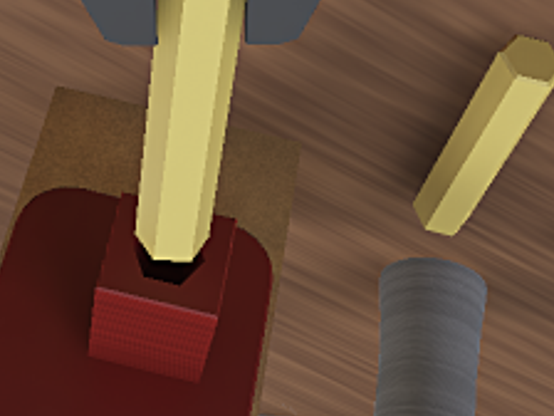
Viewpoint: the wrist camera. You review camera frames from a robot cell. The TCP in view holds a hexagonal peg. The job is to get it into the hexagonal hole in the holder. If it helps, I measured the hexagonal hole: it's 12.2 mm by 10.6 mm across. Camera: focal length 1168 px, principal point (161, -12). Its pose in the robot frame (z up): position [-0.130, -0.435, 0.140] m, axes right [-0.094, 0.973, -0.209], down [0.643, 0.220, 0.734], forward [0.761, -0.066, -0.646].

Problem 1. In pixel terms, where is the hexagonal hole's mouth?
(168, 252)

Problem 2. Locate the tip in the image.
(171, 237)

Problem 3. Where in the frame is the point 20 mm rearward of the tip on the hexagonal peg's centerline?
(183, 148)

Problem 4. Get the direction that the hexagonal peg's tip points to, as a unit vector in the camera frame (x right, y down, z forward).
[-0.08, 0.79, 0.60]

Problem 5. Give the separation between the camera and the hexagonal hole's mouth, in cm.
19.5 cm

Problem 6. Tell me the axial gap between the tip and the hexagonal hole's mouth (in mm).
4.9 mm

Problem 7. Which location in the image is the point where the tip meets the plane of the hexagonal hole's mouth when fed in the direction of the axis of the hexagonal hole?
(168, 252)

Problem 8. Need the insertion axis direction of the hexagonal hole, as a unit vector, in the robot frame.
[1.00, 0.00, 0.00]

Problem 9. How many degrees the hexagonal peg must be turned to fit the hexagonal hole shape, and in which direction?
11° clockwise

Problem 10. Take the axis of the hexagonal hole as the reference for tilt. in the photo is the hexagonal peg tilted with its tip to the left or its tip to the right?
right

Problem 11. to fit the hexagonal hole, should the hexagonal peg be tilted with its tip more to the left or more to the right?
left

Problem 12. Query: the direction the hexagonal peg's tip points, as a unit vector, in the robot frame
[0.98, 0.06, 0.21]

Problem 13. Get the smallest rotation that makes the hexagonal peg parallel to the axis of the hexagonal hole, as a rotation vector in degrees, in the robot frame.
[0, 12, -3]

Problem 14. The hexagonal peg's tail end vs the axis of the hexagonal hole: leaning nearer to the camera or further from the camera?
further

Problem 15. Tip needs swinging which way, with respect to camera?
Away from the camera.
